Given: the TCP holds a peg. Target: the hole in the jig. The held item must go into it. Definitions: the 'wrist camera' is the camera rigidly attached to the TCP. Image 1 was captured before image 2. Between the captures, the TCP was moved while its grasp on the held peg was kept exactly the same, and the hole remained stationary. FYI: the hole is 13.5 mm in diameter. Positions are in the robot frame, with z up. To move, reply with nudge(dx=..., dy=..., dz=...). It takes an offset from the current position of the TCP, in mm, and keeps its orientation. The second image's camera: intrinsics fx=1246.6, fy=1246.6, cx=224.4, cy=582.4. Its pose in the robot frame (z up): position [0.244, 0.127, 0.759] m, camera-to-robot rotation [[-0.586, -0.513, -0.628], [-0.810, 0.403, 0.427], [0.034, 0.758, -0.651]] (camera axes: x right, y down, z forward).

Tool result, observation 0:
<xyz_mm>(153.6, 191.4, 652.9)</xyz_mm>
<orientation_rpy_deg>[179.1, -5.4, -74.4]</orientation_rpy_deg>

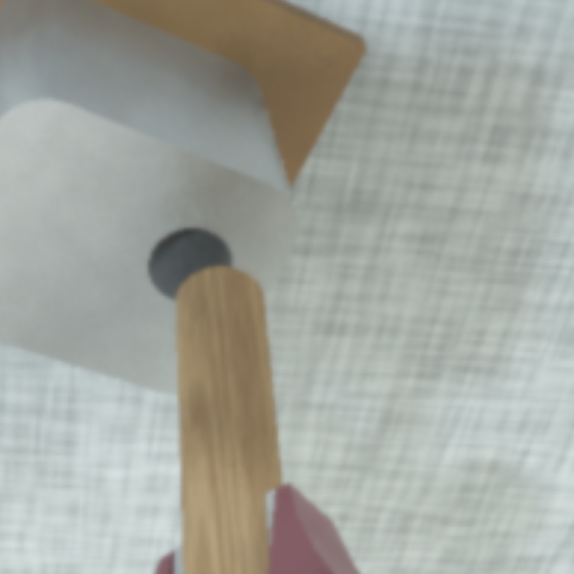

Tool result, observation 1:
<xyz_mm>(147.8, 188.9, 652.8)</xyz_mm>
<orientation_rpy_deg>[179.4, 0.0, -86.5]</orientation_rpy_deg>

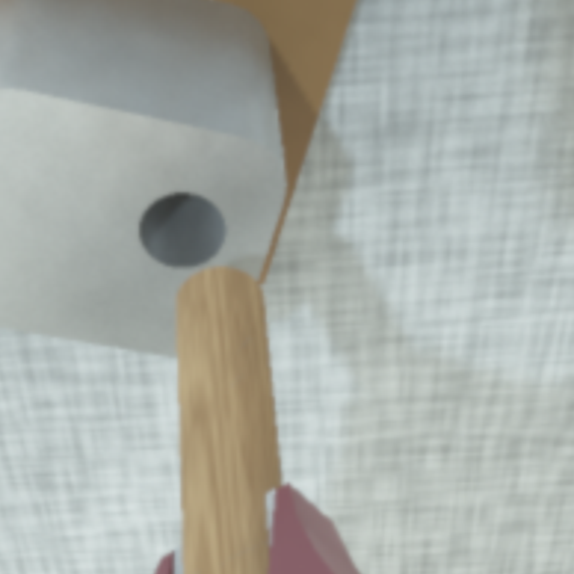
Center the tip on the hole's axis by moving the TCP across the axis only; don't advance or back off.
nudge(dx=3.9, dy=3.7, dz=0.0)
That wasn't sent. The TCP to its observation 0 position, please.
nudge(dx=5.8, dy=2.5, dz=0.1)
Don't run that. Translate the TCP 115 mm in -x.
nudge(dx=-115.0, dy=0.0, dz=0.0)
